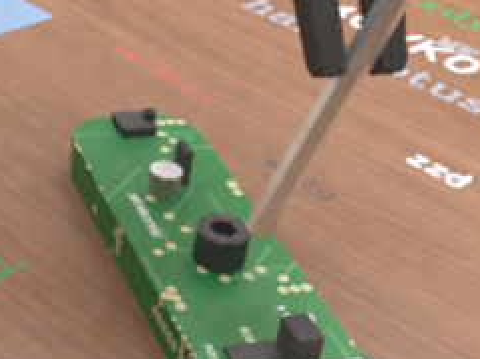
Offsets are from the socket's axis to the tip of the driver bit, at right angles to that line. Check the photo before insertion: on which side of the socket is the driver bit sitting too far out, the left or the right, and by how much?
The right, 6.2 mm
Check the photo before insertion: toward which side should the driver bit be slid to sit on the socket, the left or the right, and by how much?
The left, 6.2 mm
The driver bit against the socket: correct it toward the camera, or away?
away
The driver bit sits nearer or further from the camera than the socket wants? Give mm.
Nearer, 10.8 mm.
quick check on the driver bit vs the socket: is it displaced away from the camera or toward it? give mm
toward the camera, 10.8 mm
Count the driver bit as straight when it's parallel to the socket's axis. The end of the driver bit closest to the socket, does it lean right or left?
It leans left.
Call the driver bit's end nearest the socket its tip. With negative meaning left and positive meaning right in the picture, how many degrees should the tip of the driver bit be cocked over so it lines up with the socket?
17°
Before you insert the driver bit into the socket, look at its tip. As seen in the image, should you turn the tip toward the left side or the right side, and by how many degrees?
The right side, 17 degrees
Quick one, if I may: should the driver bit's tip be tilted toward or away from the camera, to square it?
Away
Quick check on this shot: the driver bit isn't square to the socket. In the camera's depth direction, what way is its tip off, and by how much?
Toward the camera, 8°
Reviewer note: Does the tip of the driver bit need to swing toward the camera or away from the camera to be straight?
The tip needs to swing 8° away from the camera.
